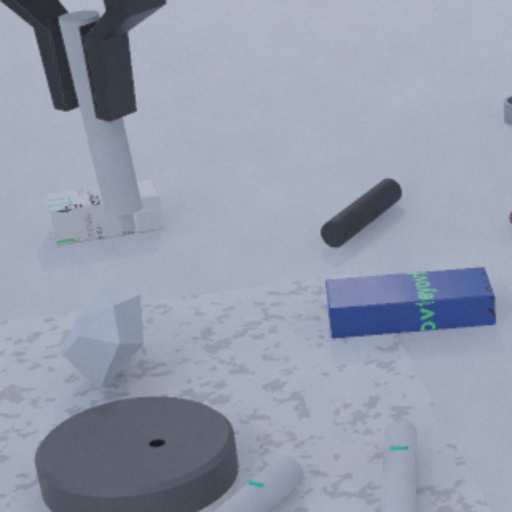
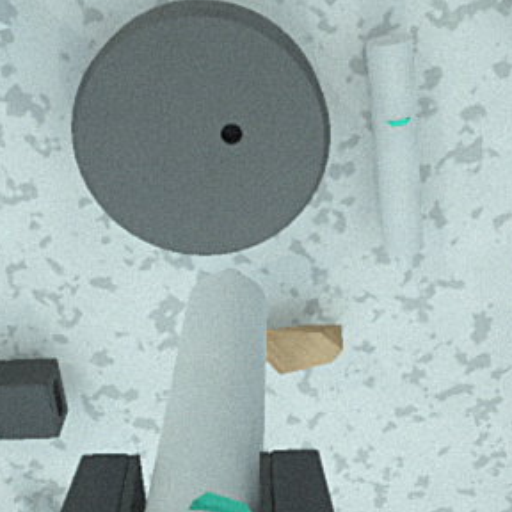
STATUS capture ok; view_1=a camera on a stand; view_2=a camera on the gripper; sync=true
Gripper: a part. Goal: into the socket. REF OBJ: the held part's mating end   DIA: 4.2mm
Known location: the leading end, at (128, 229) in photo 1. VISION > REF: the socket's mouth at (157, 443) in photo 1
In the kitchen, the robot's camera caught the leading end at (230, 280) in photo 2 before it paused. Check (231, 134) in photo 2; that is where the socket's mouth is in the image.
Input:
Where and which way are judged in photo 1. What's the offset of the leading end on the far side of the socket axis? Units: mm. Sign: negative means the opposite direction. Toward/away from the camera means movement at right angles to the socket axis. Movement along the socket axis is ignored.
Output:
0.7

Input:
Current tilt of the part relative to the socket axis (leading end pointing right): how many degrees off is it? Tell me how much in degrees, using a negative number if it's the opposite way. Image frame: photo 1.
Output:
3

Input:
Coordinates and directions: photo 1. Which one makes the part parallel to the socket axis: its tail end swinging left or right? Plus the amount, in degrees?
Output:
right, 3 degrees
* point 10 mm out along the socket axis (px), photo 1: (152, 414)
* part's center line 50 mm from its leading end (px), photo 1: (87, 51)
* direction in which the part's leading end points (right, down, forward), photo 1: [0.07, 0.85, 0.53]
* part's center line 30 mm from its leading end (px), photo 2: (212, 443)
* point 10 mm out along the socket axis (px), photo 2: (230, 149)
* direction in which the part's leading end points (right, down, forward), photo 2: [0.04, -0.51, 0.86]
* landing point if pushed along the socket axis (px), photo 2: (234, 125)
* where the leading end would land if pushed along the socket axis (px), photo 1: (163, 440)
